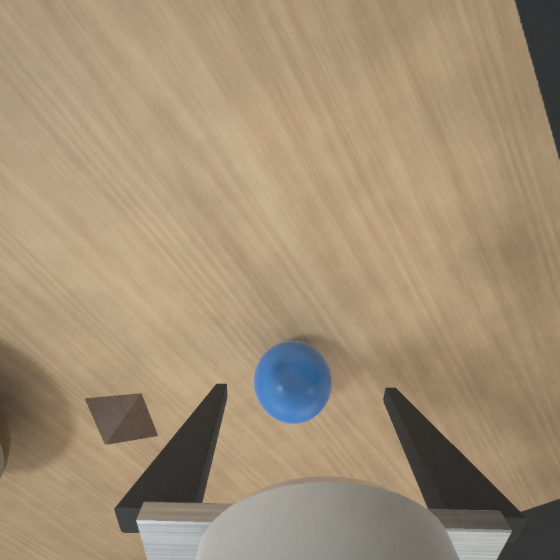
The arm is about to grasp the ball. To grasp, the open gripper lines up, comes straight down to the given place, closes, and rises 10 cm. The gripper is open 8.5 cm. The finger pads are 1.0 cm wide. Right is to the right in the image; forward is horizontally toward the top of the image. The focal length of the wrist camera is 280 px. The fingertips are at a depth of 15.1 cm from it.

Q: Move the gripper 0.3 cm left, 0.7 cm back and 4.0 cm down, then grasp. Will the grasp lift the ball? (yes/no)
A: no

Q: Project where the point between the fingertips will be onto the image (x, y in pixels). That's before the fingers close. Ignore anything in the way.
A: (296, 356)

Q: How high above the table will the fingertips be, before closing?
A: 3.9 cm
